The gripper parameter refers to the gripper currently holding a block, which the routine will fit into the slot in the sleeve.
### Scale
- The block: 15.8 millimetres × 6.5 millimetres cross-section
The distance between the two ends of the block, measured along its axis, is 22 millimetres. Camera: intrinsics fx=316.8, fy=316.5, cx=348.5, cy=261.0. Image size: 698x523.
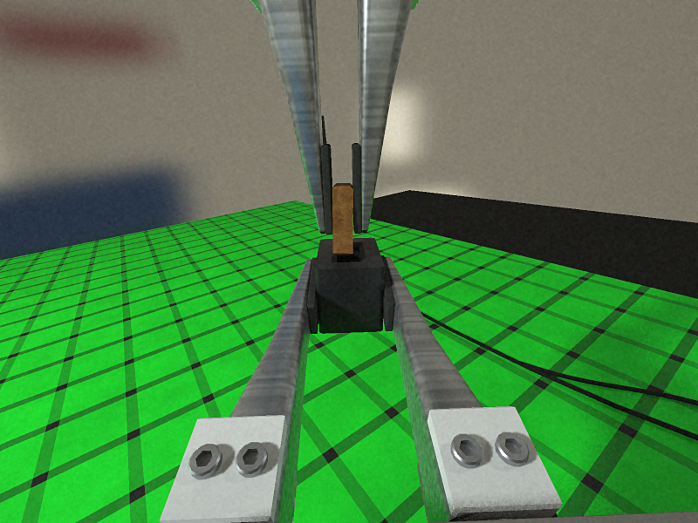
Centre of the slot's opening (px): (348, 251)
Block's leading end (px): (343, 249)
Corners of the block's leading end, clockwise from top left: (336, 244), (349, 244), (350, 255), (335, 255)
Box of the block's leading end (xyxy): [335, 244, 350, 255]
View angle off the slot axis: 70°
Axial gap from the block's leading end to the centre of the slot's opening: 0.13 cm
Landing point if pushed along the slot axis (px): (343, 252)
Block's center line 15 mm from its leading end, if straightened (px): (341, 207)

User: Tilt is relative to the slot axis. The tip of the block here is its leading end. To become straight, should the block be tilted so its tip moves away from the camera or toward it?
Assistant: It should be tilted so its tip moves away from the camera.

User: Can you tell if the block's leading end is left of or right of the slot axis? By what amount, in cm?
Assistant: 0.19 cm left

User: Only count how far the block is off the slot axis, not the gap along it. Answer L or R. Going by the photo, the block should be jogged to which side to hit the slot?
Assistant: R

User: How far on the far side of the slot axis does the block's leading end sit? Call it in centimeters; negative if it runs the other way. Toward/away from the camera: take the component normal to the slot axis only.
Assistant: -0.14
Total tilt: 4°
